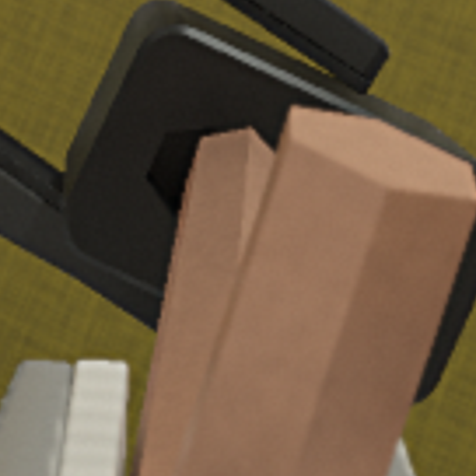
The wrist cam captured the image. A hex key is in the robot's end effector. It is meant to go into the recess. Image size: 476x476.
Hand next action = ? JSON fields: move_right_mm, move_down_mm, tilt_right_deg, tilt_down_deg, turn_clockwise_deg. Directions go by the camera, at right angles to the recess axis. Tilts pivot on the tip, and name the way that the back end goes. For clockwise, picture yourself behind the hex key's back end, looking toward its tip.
{"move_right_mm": -2.2, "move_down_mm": 1.3, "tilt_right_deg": 7, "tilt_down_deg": -8, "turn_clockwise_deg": 8}
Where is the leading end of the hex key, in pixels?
(235, 173)
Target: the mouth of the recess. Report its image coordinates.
(194, 172)
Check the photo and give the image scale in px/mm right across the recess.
14.6
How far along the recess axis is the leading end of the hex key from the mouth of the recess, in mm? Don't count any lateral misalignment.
Hard to tell from nearly end-on: probably 1 to 15 mm. A look from the side would settle it.
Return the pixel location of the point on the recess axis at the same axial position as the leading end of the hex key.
(201, 193)
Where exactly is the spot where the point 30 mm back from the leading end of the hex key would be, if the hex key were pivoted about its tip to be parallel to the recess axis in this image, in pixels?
(286, 280)
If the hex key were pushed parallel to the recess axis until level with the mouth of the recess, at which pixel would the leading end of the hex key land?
(226, 153)
